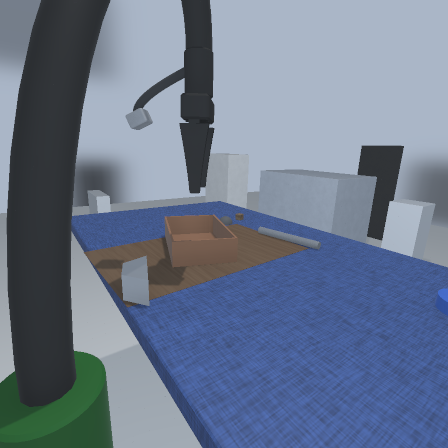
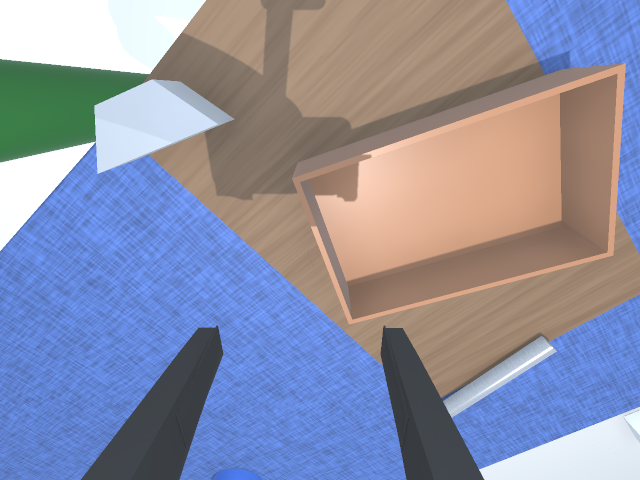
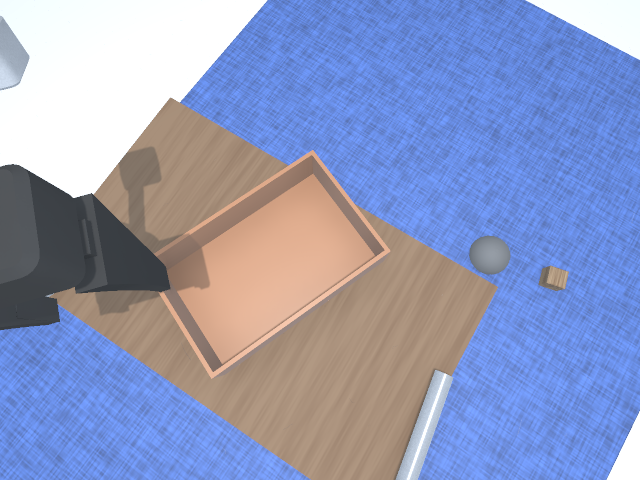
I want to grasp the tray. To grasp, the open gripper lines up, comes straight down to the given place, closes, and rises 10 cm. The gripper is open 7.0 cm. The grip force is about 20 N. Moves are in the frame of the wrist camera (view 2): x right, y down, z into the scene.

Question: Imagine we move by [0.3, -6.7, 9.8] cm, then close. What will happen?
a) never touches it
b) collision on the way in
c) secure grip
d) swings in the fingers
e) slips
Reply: c

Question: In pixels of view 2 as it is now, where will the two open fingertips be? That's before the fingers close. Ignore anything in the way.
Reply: [266, 208] and [359, 208]

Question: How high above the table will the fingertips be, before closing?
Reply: 2.9 cm
